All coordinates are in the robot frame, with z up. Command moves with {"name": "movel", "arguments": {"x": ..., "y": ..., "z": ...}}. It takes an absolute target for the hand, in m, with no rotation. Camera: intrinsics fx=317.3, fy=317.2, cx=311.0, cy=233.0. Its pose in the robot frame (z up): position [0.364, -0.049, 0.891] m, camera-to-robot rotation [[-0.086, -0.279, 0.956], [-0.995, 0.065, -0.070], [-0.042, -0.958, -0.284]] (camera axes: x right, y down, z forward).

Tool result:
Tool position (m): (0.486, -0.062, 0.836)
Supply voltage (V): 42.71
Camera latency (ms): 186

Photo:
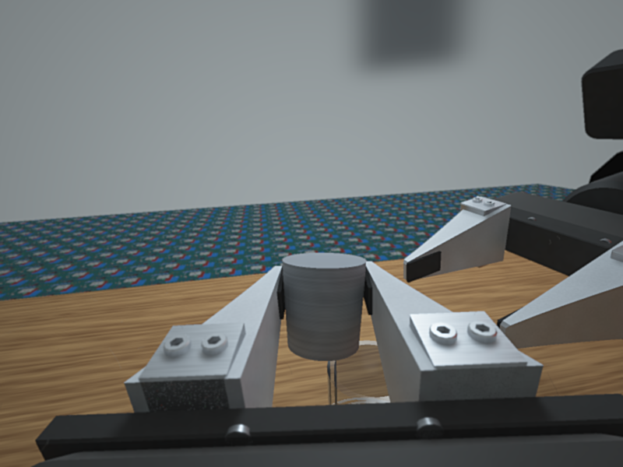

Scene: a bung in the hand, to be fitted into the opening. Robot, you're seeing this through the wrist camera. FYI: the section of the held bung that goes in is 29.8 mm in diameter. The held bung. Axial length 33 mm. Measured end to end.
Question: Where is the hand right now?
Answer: (0.486, -0.062, 0.836)

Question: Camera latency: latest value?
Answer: 186 ms

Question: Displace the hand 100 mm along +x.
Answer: {"name": "movel", "arguments": {"x": 0.586, "y": -0.062, "z": 0.836}}

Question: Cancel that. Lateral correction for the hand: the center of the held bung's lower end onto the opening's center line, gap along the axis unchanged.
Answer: {"name": "movel", "arguments": {"x": 0.485, "y": -0.081, "z": 0.836}}
